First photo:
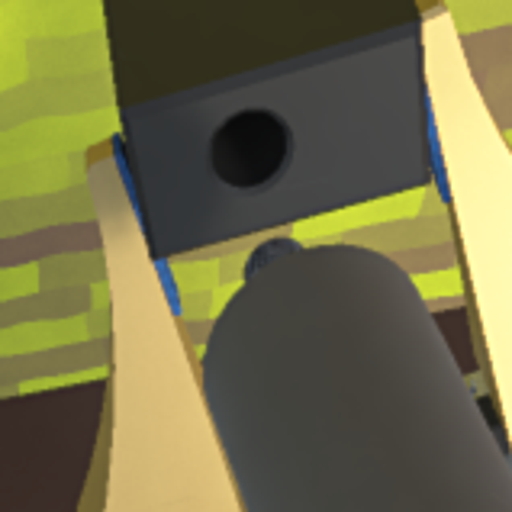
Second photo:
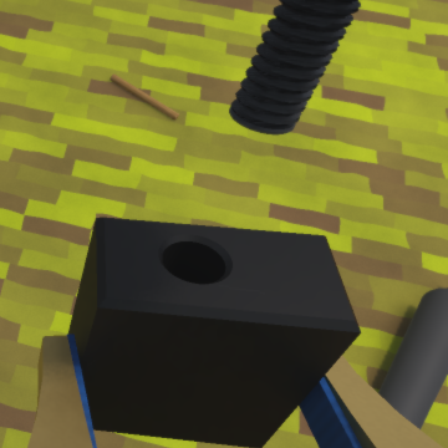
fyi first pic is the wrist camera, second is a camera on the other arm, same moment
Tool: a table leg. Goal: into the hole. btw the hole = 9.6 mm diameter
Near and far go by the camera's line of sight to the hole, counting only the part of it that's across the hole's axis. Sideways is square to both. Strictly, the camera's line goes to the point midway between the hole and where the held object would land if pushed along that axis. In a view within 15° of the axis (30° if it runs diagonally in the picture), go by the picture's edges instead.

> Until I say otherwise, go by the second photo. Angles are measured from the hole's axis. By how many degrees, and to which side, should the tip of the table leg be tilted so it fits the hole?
2° to the right
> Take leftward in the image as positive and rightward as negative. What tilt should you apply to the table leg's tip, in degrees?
-2°
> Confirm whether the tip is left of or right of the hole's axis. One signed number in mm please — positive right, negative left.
+0.5
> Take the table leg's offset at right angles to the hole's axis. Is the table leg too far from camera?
No
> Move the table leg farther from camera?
Yes
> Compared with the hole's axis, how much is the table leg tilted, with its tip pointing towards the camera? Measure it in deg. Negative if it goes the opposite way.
+6
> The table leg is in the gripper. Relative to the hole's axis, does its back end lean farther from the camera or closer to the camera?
Farther
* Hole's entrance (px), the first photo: (249, 153)
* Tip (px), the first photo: (275, 269)
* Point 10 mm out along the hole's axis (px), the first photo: (259, 195)
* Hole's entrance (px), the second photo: (195, 258)
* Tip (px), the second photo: (260, 119)
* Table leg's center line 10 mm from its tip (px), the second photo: (304, 30)
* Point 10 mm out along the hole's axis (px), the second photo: (218, 205)
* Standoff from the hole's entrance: 23.9 mm
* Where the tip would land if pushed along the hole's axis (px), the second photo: (195, 264)
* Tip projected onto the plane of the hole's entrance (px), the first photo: (250, 164)
